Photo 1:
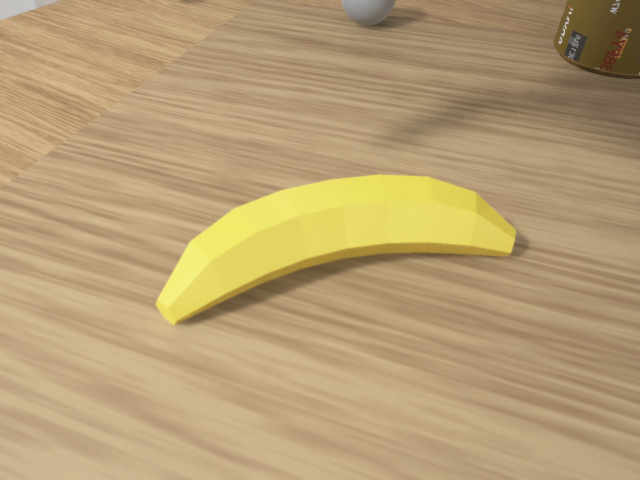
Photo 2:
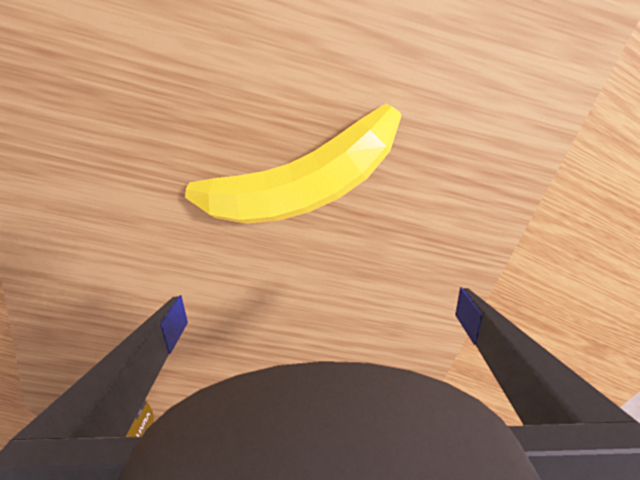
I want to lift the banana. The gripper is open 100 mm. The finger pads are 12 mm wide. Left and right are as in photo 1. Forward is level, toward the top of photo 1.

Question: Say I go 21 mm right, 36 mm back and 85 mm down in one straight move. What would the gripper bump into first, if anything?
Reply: The banana
